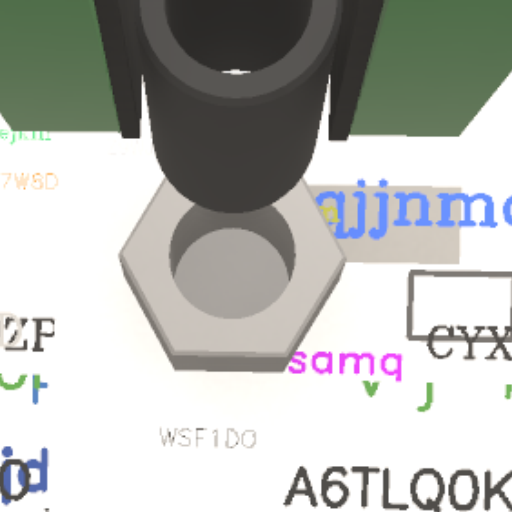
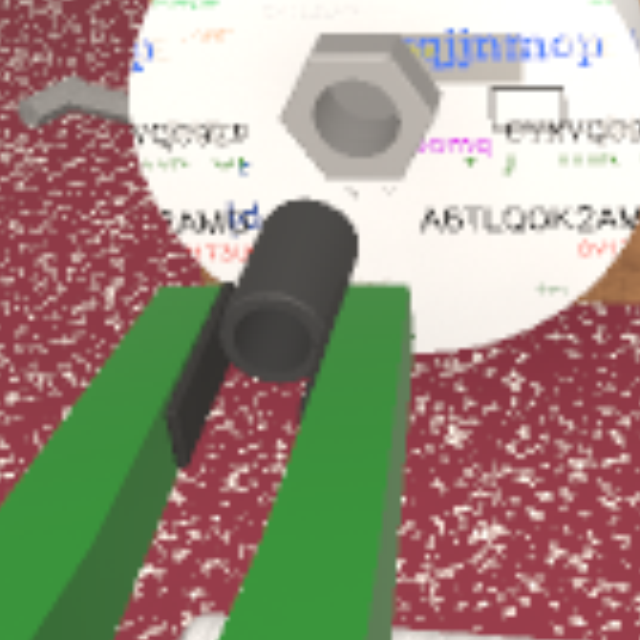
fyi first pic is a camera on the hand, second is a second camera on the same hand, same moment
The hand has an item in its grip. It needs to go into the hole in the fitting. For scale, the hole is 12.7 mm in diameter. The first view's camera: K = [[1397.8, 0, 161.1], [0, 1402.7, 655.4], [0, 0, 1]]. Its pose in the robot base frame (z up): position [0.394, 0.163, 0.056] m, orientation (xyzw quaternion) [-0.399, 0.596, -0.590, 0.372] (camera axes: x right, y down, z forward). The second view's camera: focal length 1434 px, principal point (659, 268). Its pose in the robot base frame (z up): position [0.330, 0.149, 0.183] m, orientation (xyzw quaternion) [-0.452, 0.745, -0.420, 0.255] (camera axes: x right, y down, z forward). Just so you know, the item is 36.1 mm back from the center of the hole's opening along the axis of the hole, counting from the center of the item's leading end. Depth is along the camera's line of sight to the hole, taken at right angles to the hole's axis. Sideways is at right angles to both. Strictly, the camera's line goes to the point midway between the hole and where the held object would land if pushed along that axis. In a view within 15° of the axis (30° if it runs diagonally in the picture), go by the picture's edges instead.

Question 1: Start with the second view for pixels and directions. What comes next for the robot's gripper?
It's lined up and straight, so guide it straight in.
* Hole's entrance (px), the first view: (232, 255)
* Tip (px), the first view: (234, 129)
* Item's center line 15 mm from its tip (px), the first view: (236, 47)
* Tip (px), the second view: (309, 242)
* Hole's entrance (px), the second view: (356, 119)
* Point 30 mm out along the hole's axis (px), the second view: (319, 218)
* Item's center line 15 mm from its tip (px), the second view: (285, 306)
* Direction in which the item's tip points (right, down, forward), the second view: [-0.02, -0.52, 0.86]
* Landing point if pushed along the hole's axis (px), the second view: (355, 119)
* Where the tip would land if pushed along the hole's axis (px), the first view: (230, 255)
